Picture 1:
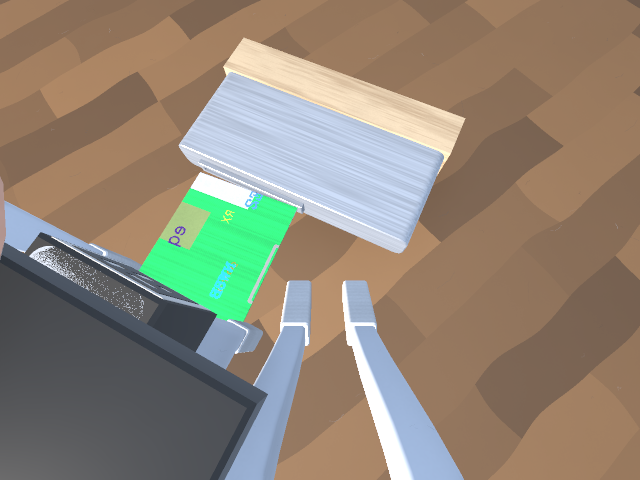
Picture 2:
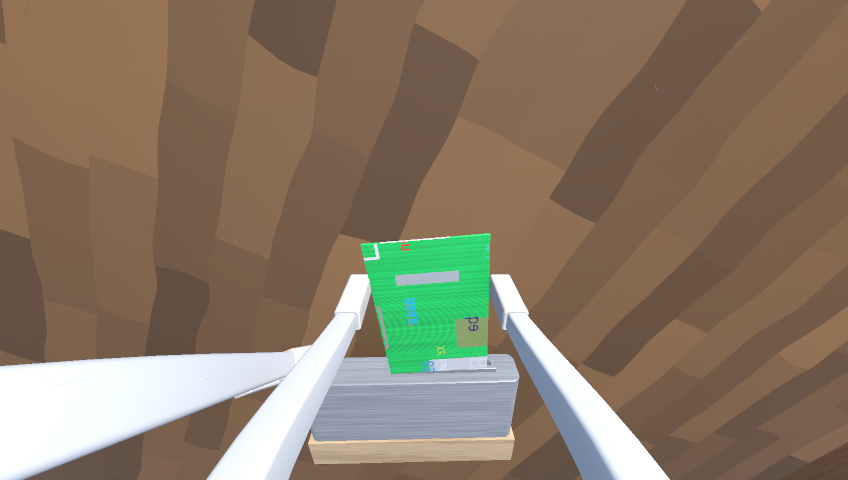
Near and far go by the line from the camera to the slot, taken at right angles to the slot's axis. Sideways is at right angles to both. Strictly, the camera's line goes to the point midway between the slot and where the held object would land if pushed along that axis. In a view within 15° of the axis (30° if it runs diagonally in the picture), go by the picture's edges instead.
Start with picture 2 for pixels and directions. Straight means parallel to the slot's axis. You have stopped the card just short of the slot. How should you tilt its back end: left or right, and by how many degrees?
Right, 4°
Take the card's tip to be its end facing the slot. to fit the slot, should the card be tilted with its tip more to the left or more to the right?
left
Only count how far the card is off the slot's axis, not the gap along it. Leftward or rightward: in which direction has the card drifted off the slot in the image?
Leftward
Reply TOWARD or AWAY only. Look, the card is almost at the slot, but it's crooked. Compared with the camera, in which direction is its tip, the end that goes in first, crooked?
AWAY
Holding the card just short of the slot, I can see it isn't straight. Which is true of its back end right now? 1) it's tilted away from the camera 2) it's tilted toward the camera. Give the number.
2
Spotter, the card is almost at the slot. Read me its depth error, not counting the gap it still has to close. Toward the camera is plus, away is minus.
+7.7 mm
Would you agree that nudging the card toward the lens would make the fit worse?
Yes
